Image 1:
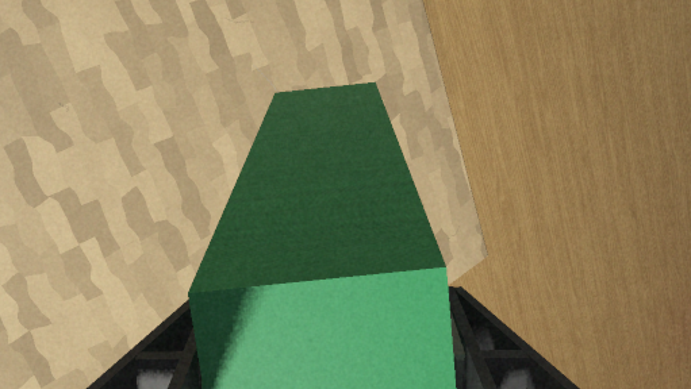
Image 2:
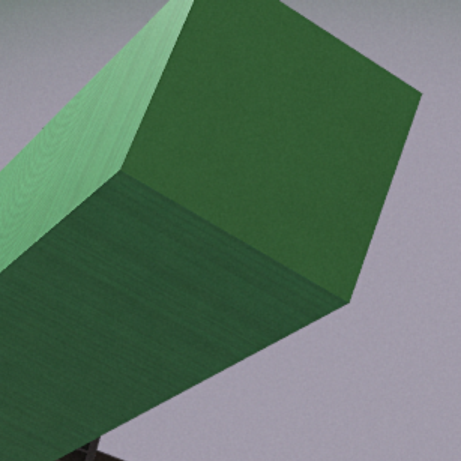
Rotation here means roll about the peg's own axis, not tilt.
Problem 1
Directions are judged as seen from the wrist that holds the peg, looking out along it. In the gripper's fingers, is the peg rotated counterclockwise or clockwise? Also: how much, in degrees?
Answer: 6.0° counterclockwise

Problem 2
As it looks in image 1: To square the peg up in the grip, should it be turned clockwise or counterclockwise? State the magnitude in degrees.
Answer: 6.0° clockwise

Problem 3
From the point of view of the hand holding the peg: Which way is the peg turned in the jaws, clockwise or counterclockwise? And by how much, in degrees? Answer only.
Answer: 6.0° counterclockwise

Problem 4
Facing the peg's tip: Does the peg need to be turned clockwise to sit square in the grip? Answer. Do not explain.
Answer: no
